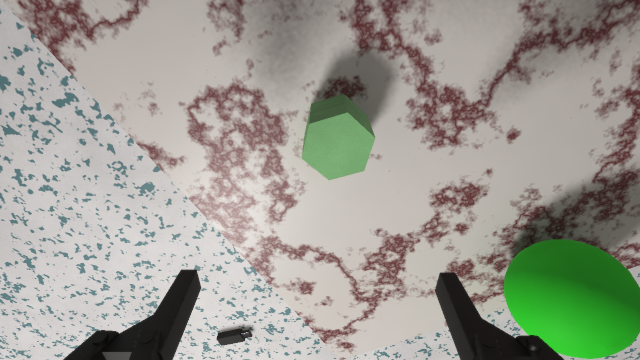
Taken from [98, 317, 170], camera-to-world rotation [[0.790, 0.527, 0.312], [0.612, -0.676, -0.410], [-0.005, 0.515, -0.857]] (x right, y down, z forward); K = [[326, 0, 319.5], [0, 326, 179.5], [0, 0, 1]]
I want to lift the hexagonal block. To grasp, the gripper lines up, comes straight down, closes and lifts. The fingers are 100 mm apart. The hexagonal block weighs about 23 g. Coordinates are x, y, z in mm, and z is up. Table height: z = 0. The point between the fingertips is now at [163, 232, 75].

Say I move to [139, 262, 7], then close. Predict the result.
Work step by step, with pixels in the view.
Open fingertips: [226, 130] and [412, 132]
Their height above the table: 7 mm
Way in: clear.
The fingers overlap it by 23 mm from their tips.
Width at the pads: 33 mm
Once gripped, the pads press on it about 5° from head-on.
Weight: about 23 g
Center of mass: [336, 136], 1 mm horizontally from the middle of where it's gripped
The pads can hold that.
Answer: It's held firmly, and lifts cleanly.

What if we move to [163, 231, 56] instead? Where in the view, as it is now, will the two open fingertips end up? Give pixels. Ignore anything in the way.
[211, 249] and [423, 252]

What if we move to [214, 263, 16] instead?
[336, 209] and [506, 211]
